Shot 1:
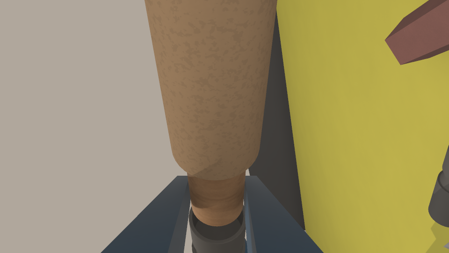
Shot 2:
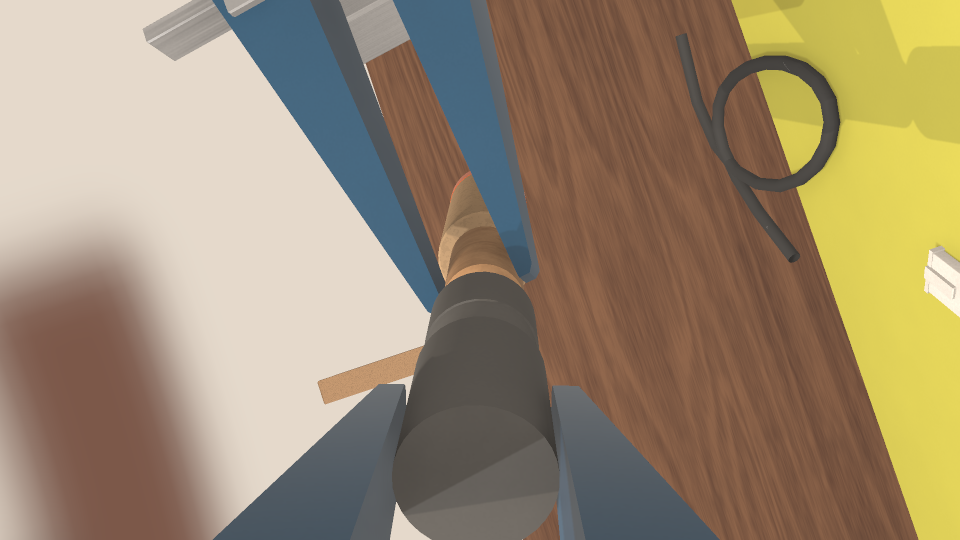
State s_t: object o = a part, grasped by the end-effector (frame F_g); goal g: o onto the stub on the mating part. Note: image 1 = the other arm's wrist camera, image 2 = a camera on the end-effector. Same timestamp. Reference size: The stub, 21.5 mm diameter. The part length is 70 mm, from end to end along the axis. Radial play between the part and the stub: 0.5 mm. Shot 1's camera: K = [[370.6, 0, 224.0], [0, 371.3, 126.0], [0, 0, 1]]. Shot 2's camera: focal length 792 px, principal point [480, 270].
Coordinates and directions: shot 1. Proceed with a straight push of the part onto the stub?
Yes. It's lined up and straight, so guide it straight on.
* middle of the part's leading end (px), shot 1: [217, 215]
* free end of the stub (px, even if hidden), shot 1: [217, 204]
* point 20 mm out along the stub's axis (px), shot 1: [218, 225]
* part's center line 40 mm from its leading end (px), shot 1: [218, 251]
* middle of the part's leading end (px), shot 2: [482, 320]
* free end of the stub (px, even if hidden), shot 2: [483, 306]
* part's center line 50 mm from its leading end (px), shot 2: [478, 420]
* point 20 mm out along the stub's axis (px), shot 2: [482, 336]
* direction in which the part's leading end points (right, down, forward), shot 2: [0.02, -0.31, 0.95]
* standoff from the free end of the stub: 10.2 mm
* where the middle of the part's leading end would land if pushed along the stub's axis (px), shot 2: [483, 306]
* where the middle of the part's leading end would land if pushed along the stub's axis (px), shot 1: [217, 204]
